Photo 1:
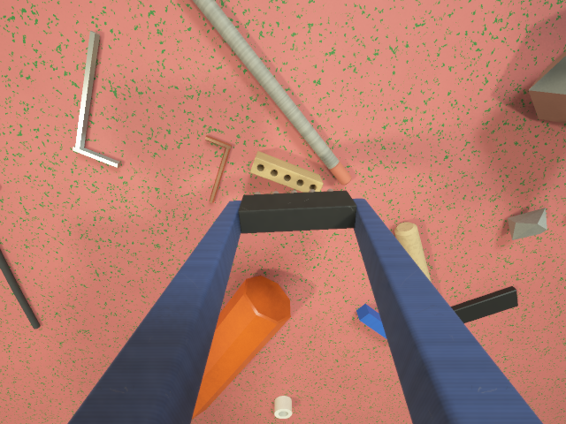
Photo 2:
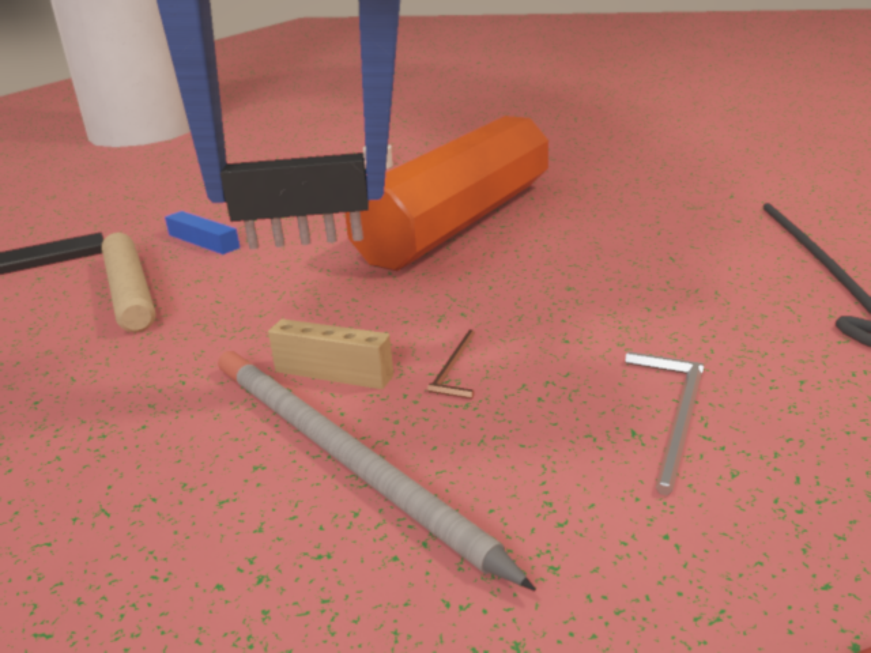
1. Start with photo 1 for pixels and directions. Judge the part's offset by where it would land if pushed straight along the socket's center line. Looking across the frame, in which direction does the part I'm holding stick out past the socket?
To the right.

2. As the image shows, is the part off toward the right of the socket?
Yes

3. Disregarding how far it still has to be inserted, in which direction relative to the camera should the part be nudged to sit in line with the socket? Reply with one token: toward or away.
away

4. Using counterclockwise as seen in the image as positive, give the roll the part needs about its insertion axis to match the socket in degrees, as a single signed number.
-24

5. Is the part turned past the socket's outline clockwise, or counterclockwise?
counterclockwise

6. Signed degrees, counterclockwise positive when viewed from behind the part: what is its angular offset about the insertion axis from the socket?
+24
